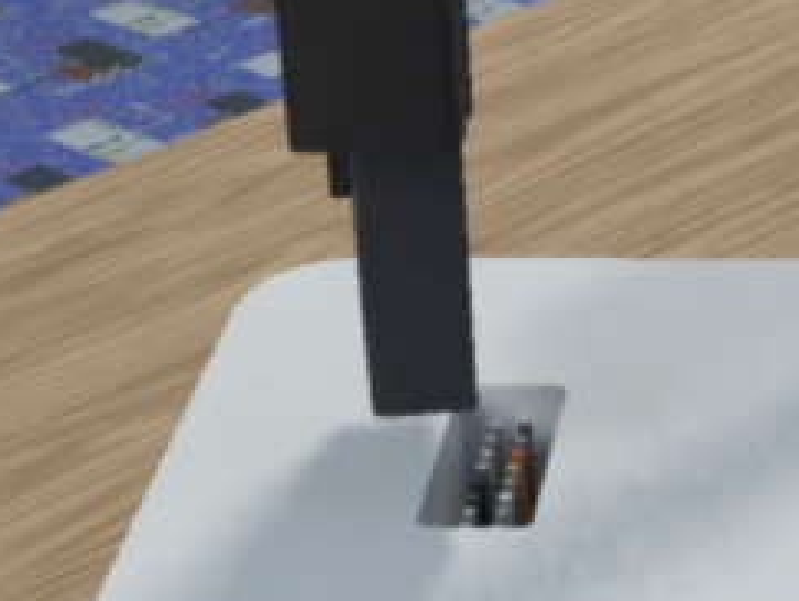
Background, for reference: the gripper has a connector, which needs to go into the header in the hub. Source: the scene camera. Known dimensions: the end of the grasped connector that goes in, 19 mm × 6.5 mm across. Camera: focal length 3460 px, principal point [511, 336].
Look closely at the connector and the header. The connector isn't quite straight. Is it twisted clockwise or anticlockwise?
anticlockwise
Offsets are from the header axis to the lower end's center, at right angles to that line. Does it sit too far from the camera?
Yes.
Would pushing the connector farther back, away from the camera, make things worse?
Yes
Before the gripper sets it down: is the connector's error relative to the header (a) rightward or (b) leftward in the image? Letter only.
b
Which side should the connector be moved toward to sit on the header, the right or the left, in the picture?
right
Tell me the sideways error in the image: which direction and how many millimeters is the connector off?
Left, 4.5 mm
